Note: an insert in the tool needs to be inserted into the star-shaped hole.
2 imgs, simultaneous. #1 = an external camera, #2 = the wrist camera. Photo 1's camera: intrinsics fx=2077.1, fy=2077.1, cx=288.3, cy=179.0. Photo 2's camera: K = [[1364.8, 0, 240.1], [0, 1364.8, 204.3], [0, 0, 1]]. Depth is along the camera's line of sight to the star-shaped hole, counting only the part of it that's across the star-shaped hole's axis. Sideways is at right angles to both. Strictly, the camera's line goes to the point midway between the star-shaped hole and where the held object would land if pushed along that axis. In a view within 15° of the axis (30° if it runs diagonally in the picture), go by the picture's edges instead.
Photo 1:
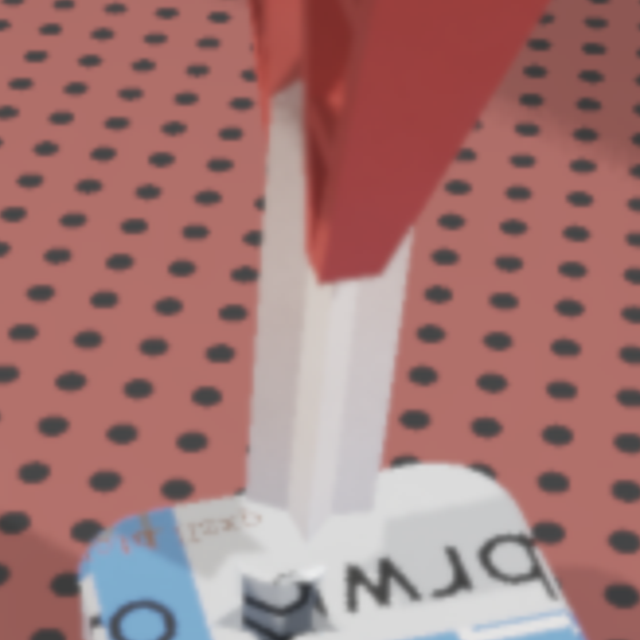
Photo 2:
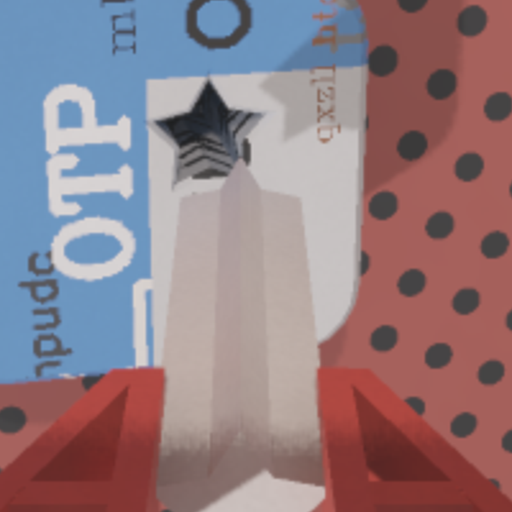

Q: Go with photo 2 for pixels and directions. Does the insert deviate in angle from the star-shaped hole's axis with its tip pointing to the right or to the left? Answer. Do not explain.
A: Right

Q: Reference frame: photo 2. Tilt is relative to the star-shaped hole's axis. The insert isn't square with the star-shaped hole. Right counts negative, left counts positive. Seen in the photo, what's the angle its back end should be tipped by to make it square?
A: -11°

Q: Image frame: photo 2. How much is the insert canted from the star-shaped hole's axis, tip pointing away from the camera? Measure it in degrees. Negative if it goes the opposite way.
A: 6

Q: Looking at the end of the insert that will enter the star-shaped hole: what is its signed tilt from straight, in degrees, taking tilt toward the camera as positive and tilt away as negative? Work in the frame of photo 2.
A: -6°

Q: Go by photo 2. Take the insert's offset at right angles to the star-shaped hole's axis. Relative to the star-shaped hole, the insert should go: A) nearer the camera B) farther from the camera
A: A
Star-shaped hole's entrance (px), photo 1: (276, 608)
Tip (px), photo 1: (310, 489)
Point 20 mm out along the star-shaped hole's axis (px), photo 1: (276, 472)
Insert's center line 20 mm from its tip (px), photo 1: (322, 371)
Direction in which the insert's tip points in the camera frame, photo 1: [-0.05, 0.70, 0.71]
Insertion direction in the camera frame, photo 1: [0.00, 0.83, 0.55]
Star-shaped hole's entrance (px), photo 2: (211, 137)
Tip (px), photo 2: (240, 215)
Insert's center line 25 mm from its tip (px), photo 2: (240, 311)
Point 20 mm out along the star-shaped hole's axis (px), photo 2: (246, 194)
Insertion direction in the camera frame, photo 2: [-0.22, -0.36, 0.91]
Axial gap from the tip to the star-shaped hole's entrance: 17 mm
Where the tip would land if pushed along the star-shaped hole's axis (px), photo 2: (211, 165)
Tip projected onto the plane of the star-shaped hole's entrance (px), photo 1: (309, 602)

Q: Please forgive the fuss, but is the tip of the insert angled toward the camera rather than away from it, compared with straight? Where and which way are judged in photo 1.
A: No
